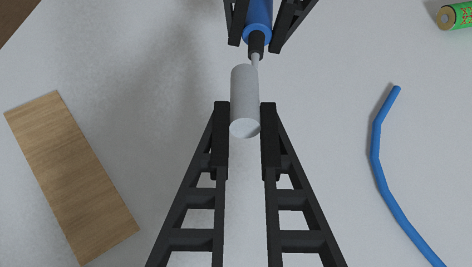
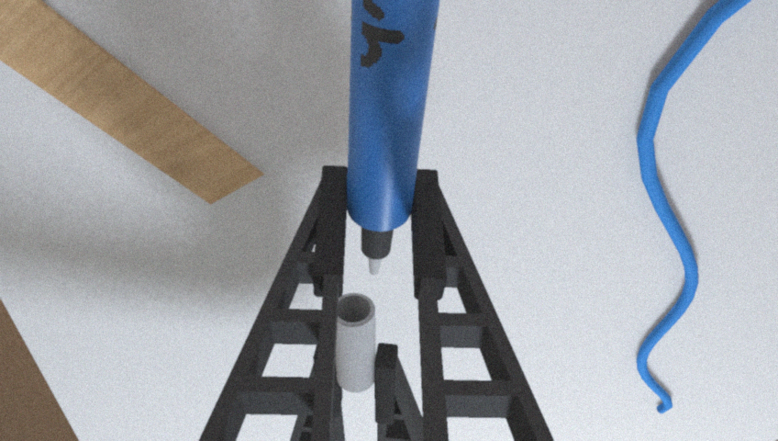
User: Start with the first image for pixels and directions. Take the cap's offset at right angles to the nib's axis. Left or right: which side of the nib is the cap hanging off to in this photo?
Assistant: left
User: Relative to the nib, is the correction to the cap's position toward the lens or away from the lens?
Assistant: Away from the lens
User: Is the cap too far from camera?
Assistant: No
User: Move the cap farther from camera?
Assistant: Yes
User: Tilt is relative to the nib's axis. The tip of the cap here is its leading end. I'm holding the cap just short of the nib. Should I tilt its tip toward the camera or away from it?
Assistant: Toward the camera.
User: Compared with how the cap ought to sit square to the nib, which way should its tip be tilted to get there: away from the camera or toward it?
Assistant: Toward it
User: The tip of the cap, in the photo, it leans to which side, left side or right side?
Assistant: left
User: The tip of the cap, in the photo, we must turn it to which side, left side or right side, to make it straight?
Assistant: right
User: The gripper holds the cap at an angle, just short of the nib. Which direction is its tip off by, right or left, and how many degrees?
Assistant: Left, 4.0 degrees
